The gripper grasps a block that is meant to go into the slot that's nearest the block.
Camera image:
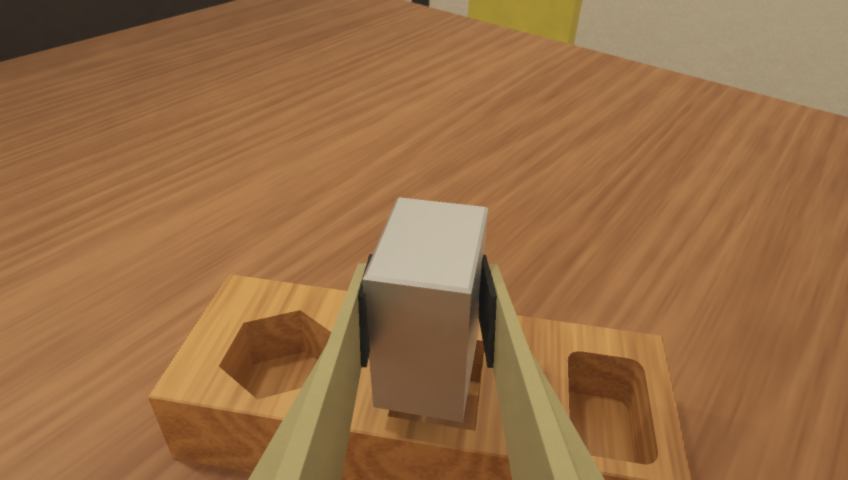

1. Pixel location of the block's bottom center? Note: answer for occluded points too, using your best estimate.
(429, 368)
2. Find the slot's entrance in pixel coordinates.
(439, 376)
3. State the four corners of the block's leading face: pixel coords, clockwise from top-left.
(403, 324), (475, 334), (460, 421), (377, 407)
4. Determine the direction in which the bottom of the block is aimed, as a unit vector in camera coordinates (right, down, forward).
[0.00, 0.79, 0.61]
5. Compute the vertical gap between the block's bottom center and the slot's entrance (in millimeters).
9.2 mm
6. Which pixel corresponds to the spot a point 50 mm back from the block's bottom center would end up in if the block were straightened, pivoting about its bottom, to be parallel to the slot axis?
(436, 253)
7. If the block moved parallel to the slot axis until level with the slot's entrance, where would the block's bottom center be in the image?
(428, 386)
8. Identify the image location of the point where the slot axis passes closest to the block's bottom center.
(441, 358)
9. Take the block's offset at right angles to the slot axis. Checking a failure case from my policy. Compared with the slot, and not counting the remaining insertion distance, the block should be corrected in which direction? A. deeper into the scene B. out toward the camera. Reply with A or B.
A
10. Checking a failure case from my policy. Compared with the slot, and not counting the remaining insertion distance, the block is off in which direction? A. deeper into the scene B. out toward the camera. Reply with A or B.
B
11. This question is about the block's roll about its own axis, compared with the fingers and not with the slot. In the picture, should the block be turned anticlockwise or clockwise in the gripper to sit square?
anticlockwise
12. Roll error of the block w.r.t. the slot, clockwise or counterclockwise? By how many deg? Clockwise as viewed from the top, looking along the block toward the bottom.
clockwise, 2 deg
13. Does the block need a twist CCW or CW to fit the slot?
It needs a 2° twist CCW.
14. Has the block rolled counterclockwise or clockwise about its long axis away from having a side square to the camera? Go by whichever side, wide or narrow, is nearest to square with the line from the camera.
clockwise
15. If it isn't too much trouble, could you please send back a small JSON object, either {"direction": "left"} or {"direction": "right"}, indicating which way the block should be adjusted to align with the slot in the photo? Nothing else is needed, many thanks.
{"direction": "right"}
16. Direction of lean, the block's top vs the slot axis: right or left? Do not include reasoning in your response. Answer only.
left
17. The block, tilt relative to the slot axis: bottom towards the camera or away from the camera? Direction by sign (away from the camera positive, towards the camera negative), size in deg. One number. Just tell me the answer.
0
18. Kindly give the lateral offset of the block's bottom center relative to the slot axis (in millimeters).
6.0 mm
